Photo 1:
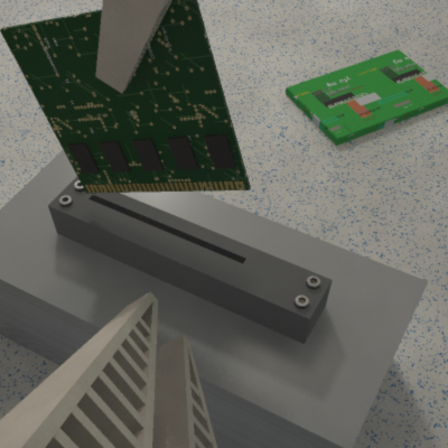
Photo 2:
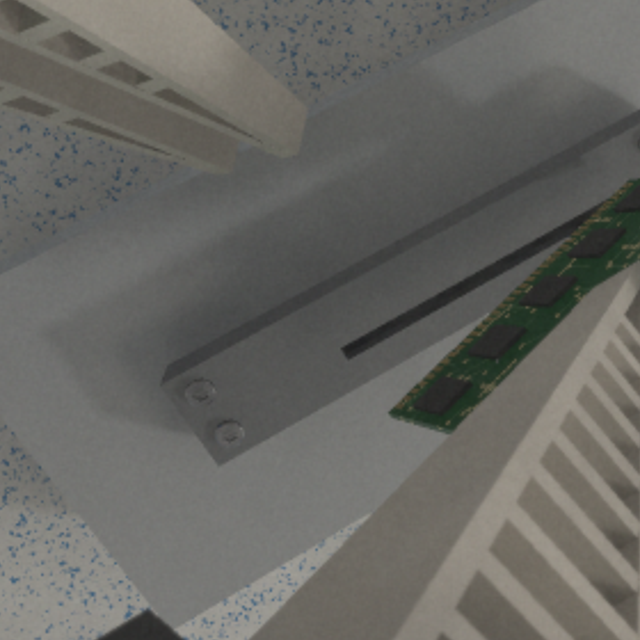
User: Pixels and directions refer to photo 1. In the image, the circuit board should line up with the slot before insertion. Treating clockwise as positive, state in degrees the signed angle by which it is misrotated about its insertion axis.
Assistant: -10°
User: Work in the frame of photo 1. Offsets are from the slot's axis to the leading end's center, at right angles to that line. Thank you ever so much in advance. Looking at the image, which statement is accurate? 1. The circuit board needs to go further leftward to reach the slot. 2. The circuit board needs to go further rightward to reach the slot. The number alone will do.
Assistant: 1
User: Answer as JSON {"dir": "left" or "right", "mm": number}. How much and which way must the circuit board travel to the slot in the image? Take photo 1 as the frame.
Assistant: {"dir": "left", "mm": 1.0}
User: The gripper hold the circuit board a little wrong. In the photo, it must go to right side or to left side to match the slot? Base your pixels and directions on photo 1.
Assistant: Left side
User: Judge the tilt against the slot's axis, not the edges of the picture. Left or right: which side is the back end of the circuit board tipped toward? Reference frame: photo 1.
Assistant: Left
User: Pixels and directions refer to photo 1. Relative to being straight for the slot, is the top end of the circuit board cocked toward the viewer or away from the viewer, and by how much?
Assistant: Away from the viewer, 11°
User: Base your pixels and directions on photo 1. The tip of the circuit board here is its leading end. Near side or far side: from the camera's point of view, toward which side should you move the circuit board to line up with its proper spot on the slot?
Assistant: Near side
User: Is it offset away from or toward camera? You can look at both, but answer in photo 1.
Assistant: Away
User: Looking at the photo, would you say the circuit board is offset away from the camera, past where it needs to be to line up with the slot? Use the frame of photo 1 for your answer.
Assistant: Yes
